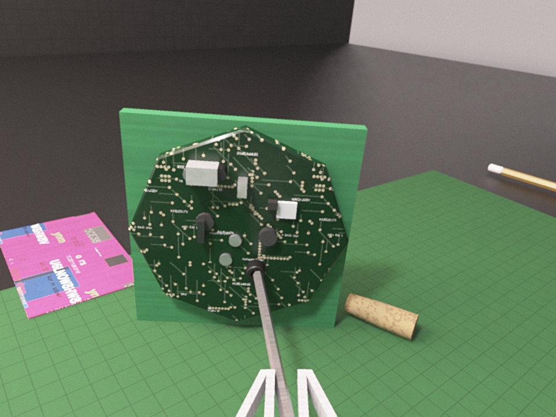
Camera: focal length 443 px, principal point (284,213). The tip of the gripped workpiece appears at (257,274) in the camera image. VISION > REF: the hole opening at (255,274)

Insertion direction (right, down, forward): [-0.03, -0.45, 0.89]
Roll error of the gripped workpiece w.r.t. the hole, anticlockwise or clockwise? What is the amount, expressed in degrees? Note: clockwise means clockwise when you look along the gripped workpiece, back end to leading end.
Hard to tell from this view: somewhere between 14° clockwise and 18° anticlockwise. A closer look or another angle would help.
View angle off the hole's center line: 35°
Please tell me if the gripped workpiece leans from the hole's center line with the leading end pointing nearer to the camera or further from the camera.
Further
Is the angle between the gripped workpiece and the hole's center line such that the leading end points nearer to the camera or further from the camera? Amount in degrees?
Further, 3°
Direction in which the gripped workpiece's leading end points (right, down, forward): [-0.16, -0.41, 0.90]
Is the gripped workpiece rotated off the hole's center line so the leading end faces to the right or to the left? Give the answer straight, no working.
Left
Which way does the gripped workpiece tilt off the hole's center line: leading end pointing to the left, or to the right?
Left
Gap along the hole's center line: 2 mm
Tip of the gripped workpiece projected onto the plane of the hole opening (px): (257,272)
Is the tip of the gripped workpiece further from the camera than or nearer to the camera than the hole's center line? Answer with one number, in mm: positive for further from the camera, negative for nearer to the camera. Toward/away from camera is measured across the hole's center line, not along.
-1
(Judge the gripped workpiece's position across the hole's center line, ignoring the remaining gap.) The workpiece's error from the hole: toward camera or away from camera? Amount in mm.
Toward camera, 1 mm.
